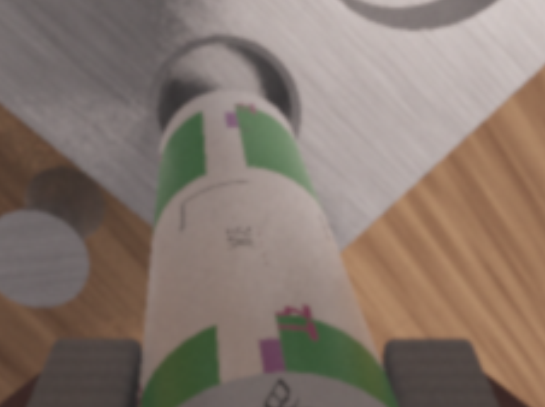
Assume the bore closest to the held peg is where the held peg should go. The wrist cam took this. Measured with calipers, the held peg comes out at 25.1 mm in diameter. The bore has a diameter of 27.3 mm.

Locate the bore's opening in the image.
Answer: (224, 115)
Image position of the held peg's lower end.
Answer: (228, 155)
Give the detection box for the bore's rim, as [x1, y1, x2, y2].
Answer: [156, 46, 291, 179]
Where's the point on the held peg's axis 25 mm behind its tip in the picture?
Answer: (235, 204)
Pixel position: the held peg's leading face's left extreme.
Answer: (171, 148)
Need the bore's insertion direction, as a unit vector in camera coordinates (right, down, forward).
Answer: [0.00, -0.50, 0.86]
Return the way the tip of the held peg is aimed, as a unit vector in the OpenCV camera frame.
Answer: [-0.08, -0.49, 0.87]
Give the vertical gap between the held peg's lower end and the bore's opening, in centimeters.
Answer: 1.7 cm
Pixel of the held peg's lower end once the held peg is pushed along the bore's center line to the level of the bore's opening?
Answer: (231, 128)
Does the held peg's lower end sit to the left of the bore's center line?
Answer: No
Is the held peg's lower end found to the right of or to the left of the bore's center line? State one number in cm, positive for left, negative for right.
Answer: -0.2
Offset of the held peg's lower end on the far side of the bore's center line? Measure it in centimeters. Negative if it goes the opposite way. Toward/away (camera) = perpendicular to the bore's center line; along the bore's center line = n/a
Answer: 0.2
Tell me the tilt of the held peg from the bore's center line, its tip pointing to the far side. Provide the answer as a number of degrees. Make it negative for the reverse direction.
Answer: 2
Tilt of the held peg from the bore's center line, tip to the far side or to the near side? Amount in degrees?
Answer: Far side, 2°
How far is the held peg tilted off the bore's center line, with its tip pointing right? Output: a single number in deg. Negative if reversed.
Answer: -4
